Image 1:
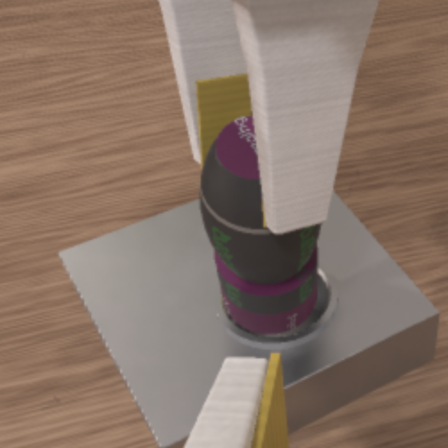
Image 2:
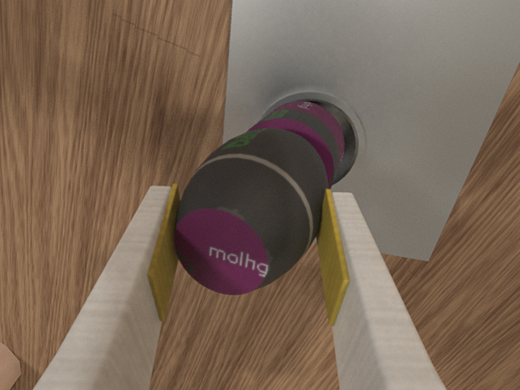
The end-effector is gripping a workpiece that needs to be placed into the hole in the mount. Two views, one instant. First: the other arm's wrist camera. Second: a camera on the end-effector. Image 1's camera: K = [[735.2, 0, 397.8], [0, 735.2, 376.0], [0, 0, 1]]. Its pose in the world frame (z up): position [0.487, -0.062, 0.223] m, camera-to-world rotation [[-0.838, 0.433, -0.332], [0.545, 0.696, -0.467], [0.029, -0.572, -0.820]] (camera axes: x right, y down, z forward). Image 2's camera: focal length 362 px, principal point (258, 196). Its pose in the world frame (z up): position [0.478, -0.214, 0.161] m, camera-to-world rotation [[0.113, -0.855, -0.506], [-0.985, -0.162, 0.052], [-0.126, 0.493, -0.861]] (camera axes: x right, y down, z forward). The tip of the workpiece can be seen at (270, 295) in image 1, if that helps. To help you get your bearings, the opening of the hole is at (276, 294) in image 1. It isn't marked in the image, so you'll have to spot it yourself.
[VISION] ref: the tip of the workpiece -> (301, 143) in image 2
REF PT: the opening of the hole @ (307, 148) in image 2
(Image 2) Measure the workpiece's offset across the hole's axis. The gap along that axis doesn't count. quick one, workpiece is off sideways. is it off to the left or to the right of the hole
to the left
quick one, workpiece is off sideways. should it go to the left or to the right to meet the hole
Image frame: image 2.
to the right
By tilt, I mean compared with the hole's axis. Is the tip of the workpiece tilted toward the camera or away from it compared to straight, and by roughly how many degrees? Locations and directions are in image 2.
Away from the camera, 4°
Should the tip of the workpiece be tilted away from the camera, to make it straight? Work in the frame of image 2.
No
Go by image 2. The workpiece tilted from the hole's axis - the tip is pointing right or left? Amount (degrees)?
11° right
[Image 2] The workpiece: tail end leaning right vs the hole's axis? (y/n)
No
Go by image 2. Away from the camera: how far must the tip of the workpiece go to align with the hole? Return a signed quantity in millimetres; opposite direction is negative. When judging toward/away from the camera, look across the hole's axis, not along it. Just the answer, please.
4
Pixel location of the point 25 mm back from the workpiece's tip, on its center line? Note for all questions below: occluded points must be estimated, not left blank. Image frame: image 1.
(266, 253)
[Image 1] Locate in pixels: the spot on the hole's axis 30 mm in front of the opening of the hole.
(266, 230)
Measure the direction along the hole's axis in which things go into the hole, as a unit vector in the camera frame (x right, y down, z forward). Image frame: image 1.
[-0.03, 0.57, 0.82]
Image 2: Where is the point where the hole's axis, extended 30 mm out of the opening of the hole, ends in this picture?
(306, 185)
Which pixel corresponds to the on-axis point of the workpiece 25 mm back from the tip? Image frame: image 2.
(283, 167)
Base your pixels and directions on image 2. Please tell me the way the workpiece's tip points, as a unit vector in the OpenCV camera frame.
[0.32, -0.42, 0.85]
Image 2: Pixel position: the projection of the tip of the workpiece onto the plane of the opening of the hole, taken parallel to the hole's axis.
(301, 139)
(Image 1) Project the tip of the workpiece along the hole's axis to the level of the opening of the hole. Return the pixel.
(272, 303)
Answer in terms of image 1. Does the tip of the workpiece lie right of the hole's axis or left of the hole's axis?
Left
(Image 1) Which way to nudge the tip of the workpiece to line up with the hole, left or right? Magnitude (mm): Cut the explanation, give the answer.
2 mm right
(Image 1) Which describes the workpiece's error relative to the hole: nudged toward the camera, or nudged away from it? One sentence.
It's nudged toward the camera.
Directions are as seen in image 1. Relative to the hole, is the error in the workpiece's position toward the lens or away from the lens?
Toward the lens
